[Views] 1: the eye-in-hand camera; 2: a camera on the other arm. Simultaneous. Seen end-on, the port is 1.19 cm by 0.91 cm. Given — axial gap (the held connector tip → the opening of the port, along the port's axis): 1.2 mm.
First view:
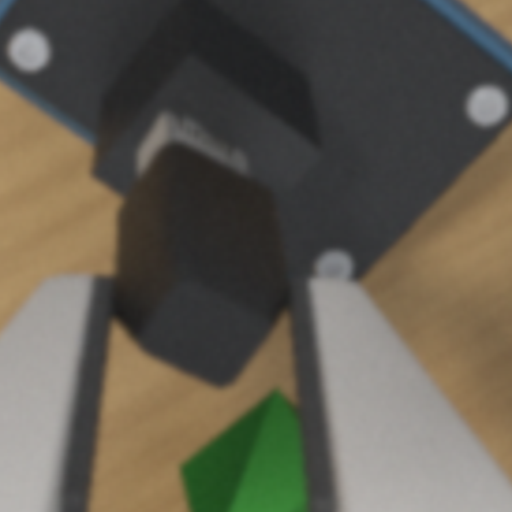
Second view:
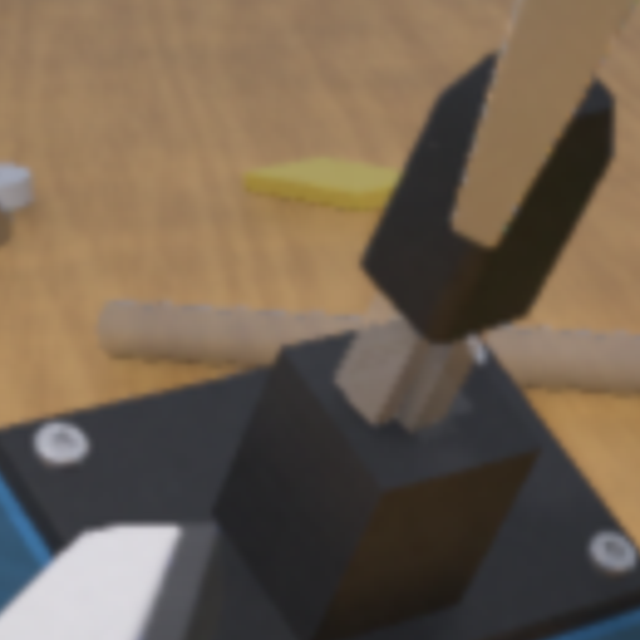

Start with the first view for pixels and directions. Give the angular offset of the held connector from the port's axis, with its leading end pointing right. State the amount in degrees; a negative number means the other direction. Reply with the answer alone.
-2
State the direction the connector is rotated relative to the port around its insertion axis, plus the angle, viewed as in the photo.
counterclockwise, 7°
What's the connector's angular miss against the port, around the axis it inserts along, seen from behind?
7 degrees counterclockwise
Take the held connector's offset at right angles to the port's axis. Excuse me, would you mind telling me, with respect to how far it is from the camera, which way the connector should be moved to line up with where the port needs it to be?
Farther from the camera
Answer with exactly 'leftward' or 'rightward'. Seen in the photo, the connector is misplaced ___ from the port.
leftward
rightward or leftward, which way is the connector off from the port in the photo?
leftward
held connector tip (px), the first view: [191, 152]
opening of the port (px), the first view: [206, 164]
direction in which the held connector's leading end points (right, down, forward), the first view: [-0.05, -0.53, 0.85]
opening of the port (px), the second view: [413, 397]
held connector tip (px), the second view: [393, 391]
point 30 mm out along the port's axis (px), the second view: [510, 192]
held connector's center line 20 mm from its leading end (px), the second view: [461, 255]
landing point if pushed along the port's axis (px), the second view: [389, 398]
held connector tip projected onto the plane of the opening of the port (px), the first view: [191, 148]
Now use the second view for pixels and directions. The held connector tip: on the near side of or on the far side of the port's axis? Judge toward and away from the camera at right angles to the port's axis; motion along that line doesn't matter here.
near side
